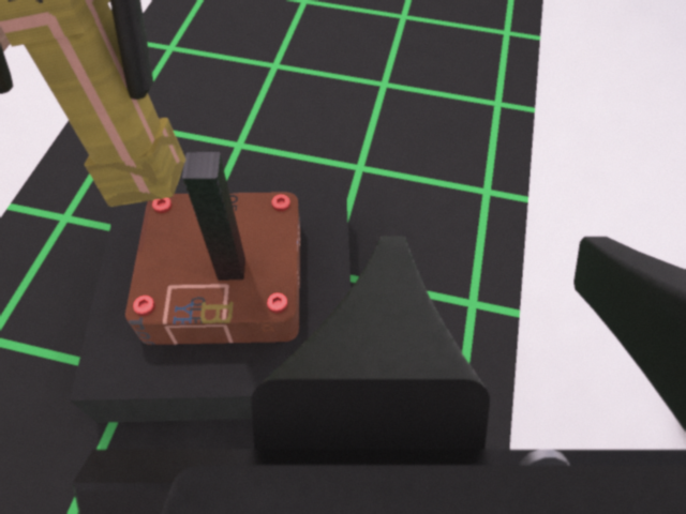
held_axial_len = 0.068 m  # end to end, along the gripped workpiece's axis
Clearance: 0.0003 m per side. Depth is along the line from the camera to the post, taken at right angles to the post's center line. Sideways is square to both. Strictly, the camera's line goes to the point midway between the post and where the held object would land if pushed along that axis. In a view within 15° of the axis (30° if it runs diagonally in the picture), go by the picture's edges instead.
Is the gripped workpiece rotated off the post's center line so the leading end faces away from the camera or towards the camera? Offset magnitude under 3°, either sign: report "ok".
towards

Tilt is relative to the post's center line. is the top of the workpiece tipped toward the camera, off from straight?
no

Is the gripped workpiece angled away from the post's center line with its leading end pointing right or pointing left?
right

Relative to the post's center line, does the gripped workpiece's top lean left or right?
left

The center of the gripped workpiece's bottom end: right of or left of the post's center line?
left

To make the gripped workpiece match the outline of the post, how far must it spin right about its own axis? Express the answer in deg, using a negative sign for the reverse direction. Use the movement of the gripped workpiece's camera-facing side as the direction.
0.0

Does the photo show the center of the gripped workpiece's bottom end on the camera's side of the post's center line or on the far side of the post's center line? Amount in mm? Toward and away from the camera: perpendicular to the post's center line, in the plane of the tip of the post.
camera's side, 7.9 mm

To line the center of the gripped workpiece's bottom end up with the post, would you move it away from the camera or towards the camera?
away
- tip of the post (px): x=201, y=165
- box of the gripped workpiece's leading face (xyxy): [107, 158, 187, 208]
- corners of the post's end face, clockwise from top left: x=186, y=152, x=220, y=152, x=217, y=178, x=182, y=178
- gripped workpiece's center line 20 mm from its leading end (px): x=105, y=97
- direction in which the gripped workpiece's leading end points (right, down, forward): [0.18, 0.71, 0.68]
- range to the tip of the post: 14.0 cm

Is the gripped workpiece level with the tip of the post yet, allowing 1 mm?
no
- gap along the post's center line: 7.9 mm
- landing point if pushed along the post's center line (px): x=158, y=205
